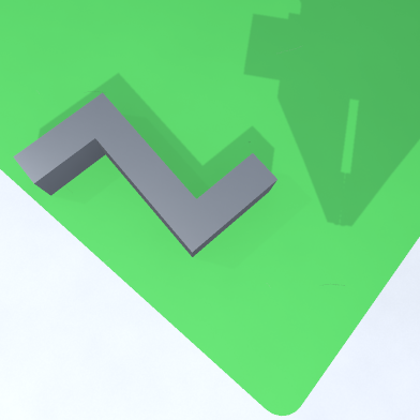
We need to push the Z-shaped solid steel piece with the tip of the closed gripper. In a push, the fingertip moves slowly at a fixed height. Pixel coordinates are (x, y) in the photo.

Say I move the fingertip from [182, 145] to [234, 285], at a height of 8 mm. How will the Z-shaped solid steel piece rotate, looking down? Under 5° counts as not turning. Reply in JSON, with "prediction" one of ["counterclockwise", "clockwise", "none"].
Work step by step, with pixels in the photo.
In the photo, it goes mostly down.
The center of mass is at [147, 175].
The push's line passes right of the center of mass.
Pushing down, right of the center of mass, turns it clockwise.
Answer: {"prediction": "clockwise"}
